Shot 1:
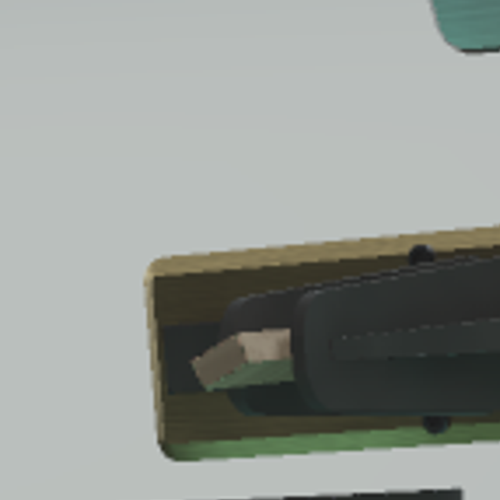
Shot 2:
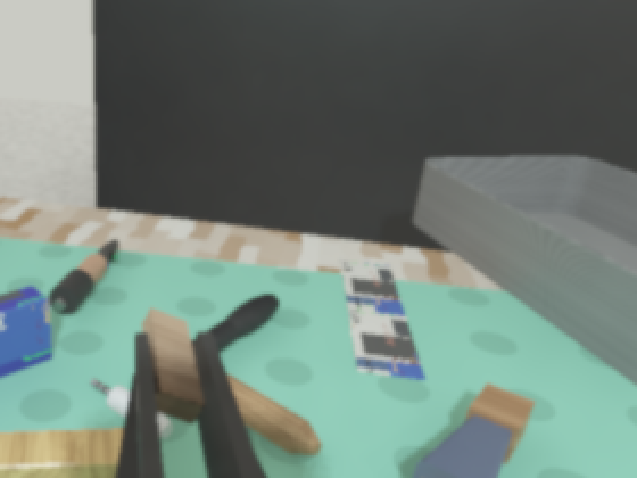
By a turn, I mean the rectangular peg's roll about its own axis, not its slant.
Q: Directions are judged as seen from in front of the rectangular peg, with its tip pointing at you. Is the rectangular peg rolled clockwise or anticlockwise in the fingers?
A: anticlockwise
